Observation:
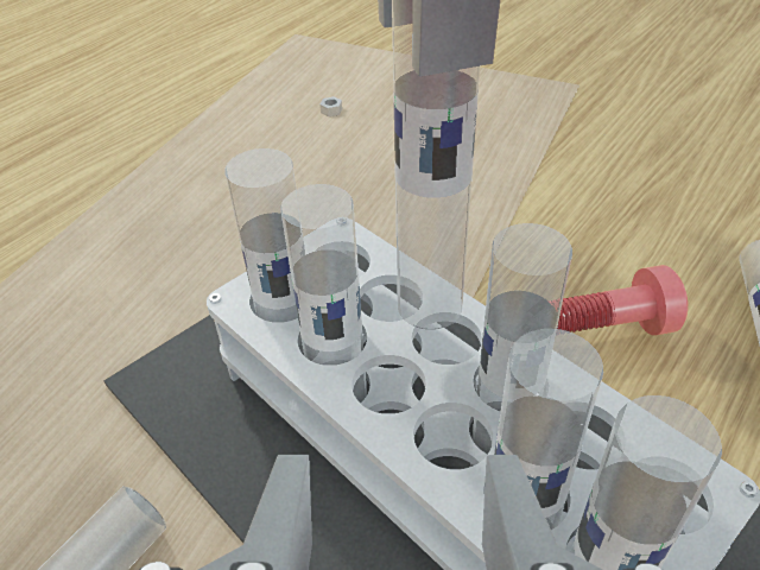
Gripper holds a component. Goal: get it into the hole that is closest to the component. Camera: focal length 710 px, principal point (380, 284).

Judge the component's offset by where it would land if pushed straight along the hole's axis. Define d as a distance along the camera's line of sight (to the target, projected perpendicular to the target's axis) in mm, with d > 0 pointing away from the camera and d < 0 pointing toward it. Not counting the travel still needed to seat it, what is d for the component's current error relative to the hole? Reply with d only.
-2.9
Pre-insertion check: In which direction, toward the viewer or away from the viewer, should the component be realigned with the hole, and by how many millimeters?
Away from the viewer, 2.9 mm
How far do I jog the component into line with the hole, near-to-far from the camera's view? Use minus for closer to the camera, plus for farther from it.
+2.9 mm
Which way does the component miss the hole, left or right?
left
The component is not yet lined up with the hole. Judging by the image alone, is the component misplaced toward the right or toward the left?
Toward the left
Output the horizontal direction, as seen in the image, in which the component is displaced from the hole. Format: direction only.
left
